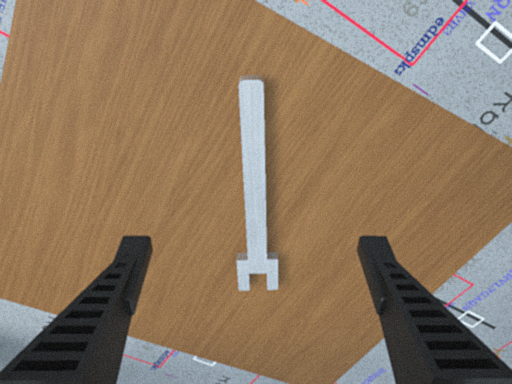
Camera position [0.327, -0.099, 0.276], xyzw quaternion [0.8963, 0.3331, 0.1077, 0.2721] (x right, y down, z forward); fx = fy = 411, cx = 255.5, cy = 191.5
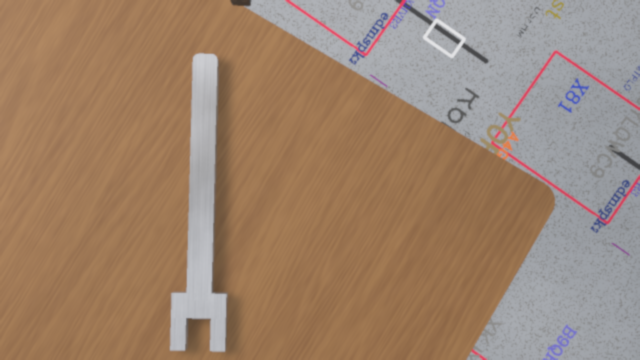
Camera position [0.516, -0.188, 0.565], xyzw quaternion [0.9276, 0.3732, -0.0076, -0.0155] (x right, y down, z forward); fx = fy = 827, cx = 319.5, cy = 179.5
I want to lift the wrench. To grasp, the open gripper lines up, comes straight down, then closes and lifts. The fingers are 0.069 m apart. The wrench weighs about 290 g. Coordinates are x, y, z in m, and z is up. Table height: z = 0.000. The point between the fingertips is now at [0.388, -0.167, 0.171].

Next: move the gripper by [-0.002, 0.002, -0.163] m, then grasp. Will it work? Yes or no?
No

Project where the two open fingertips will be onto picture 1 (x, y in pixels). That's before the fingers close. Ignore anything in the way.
[200, 76] and [304, 77]

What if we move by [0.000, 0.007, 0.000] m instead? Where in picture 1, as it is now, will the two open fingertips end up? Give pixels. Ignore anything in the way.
[164, 230] and [374, 230]

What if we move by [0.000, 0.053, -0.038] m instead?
[254, 86] and [445, 87]
